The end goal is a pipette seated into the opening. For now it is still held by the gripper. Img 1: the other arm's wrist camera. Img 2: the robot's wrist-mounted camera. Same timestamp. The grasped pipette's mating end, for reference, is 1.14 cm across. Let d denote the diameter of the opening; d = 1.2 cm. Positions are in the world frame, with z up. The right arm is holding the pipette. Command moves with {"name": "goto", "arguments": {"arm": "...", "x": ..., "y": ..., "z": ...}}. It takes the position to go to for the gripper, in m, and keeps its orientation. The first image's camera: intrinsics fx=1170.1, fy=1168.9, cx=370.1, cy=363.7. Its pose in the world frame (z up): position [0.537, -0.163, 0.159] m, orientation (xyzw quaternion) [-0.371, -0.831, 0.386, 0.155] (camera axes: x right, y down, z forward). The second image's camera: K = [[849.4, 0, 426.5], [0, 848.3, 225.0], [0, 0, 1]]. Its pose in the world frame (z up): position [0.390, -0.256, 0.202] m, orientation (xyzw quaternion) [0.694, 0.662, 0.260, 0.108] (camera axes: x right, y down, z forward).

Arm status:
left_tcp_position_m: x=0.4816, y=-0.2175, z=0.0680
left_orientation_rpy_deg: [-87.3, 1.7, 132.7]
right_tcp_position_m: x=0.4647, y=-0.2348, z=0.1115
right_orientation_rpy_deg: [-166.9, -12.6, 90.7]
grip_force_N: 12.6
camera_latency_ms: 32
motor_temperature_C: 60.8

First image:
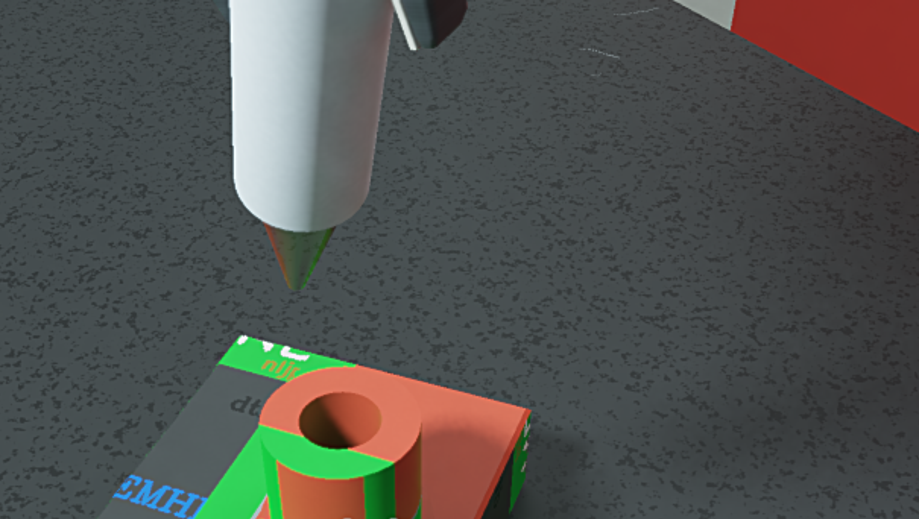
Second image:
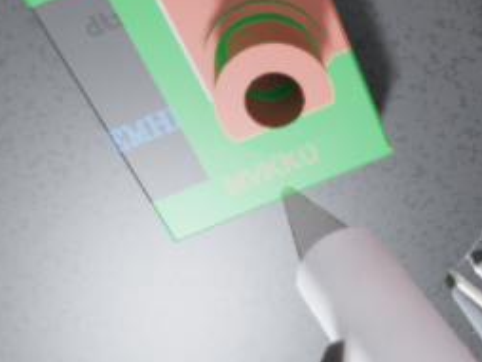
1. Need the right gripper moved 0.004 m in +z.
{"name": "goto", "arguments": {"arm": "right", "x": 0.4647, "y": -0.2348, "z": 0.1155}}
